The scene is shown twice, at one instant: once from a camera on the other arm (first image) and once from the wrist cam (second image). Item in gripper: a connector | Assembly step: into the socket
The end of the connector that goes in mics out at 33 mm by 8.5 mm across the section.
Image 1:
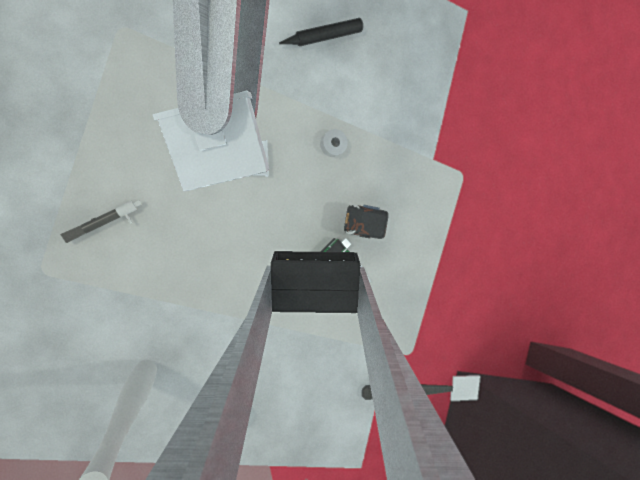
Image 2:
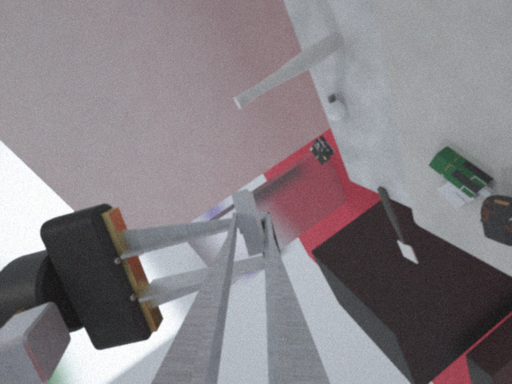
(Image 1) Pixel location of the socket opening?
[315, 256]
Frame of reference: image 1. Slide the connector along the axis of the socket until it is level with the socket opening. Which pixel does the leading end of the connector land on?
[232, 256]
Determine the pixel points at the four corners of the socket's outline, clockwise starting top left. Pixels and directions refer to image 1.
[277, 252], [353, 253], [355, 261], [275, 260]
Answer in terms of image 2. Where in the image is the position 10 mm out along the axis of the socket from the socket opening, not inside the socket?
[268, 251]
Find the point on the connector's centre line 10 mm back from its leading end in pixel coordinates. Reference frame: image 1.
[219, 154]
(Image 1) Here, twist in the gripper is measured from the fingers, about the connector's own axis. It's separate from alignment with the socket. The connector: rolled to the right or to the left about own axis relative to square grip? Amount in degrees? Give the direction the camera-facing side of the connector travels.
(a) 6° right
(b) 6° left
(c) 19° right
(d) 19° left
c
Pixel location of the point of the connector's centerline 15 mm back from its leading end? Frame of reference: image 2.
[250, 220]
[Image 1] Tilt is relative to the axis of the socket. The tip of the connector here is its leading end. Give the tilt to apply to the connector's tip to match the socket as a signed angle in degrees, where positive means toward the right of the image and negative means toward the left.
-14°
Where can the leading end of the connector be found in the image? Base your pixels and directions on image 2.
[252, 217]
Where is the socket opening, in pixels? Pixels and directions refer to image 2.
[268, 245]
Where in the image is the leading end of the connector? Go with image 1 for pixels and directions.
[227, 180]
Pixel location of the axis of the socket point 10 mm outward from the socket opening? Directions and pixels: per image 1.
[316, 234]
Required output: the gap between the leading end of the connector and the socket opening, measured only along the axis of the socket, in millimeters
31.9 mm
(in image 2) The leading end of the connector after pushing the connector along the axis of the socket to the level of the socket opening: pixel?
[254, 203]
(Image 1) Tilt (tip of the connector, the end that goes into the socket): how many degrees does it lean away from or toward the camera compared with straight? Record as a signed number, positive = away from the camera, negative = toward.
-3°
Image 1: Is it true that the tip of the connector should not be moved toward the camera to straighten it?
Yes
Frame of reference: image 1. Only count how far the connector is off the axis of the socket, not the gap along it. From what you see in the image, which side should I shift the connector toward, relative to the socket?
The right
